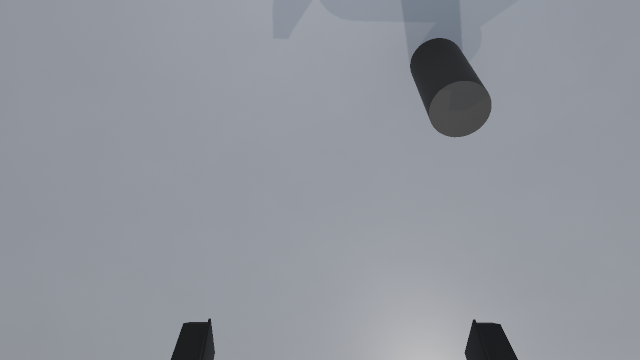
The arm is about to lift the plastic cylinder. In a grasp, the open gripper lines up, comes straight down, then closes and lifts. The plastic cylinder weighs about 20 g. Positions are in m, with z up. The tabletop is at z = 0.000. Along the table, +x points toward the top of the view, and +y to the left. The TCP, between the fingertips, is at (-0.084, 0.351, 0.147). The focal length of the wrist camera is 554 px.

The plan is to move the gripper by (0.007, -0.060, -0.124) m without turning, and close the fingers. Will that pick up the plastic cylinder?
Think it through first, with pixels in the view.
Open fingertips: (388, 100) and (538, 102)
Their height above the table: 0.023 m
Way in: clear.
The fingers overlap it by 0.025 m from their tips.
Width at the pads: 0.024 m
Once gripped, the pads press on it about 5° from head-on.
Weight: about 20 g
Center of mass: (447, 84), 0.008 m horizontally from the middle of where it's gripped
The pads can hold that.
Answer: Yes.

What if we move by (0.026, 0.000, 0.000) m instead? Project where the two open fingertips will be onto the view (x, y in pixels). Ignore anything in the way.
(201, 259) and (485, 260)
